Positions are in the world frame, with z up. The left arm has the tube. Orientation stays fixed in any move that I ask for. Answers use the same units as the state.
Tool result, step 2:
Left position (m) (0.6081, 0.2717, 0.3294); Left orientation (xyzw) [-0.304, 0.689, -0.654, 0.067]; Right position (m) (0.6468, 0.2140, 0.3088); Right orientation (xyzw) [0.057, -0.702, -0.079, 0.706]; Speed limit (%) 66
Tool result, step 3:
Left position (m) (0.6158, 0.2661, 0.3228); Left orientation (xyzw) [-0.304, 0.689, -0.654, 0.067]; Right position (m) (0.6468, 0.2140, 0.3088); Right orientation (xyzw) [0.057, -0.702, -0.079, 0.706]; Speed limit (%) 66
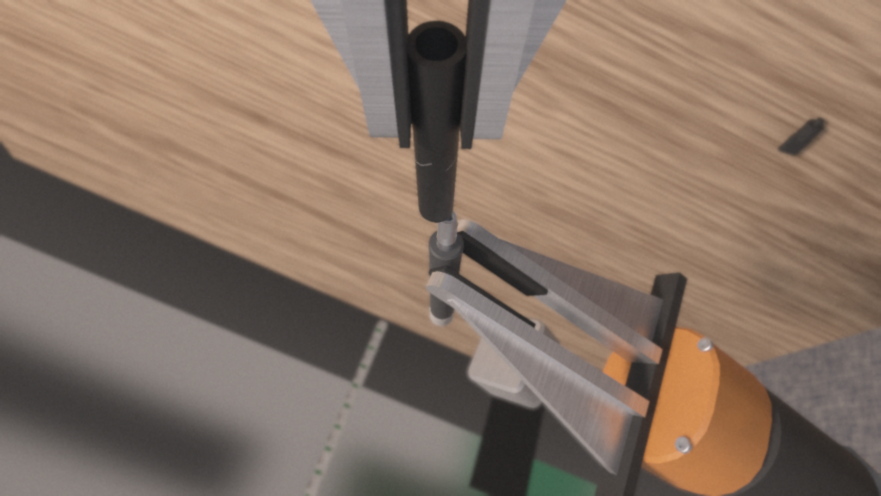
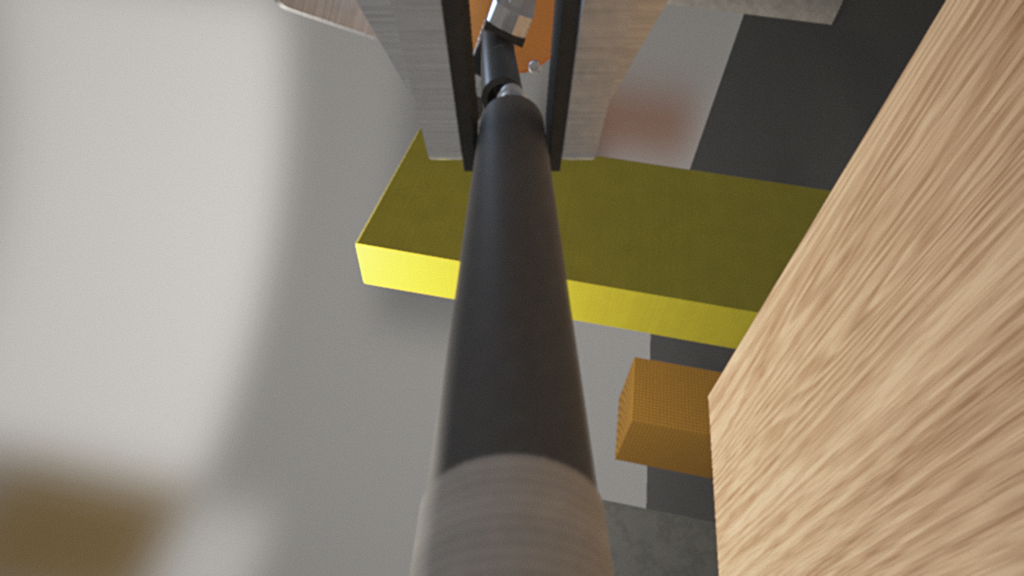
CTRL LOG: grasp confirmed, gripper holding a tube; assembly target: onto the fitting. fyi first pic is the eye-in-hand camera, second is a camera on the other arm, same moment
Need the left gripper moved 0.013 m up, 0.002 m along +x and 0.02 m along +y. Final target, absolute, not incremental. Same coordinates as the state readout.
(0.6178, 0.2861, 0.3358)
